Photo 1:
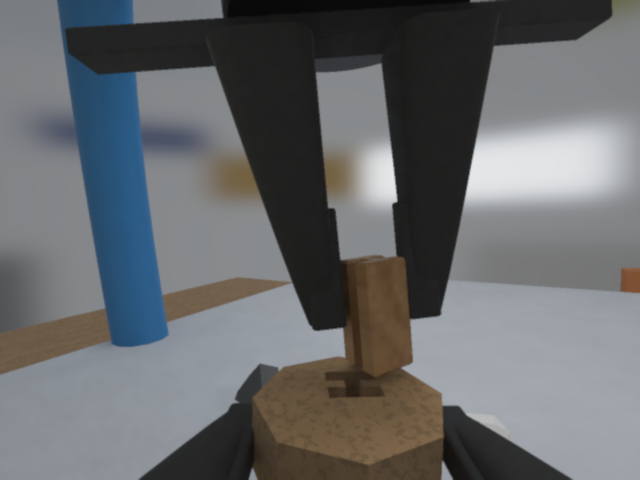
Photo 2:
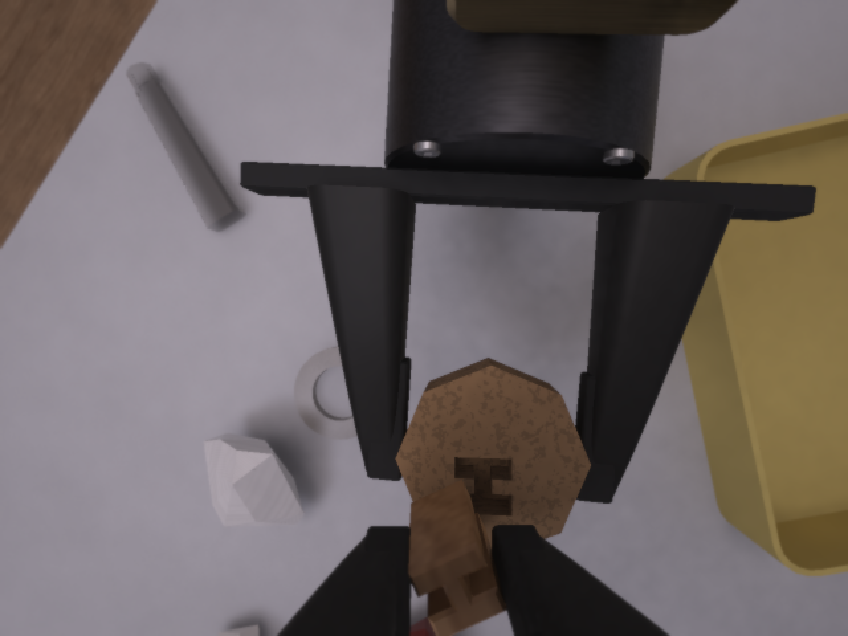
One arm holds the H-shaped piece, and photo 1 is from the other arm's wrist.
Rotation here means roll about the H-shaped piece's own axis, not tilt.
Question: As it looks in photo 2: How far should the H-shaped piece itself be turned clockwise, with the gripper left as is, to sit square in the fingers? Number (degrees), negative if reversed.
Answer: 25
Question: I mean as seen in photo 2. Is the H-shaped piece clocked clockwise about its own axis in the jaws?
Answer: no
